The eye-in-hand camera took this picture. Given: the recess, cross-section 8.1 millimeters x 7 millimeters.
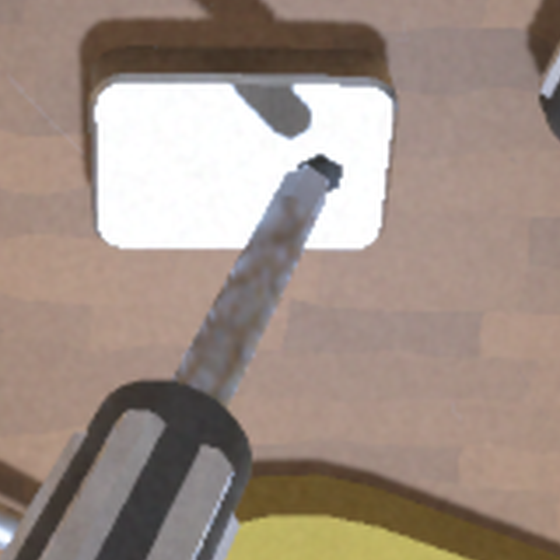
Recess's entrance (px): (318,175)
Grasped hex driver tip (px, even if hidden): (306,185)
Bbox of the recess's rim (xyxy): [294, 153, 343, 197]
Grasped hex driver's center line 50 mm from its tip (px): (202,388)
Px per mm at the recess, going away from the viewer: 5.7
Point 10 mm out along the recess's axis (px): (325,212)
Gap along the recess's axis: 9.1 mm
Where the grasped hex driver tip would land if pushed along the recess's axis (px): (301,152)

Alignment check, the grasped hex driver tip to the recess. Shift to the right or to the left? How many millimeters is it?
Right, 1.9 mm

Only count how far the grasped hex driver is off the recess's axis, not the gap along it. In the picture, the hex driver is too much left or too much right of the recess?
Too much left

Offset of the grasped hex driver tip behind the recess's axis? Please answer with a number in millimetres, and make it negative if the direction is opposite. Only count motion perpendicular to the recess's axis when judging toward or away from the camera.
-4.5

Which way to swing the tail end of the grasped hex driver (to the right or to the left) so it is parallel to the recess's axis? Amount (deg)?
Right, 18°

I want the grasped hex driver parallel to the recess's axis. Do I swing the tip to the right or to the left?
Left

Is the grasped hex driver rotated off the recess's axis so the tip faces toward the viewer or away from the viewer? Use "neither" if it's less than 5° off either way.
Away
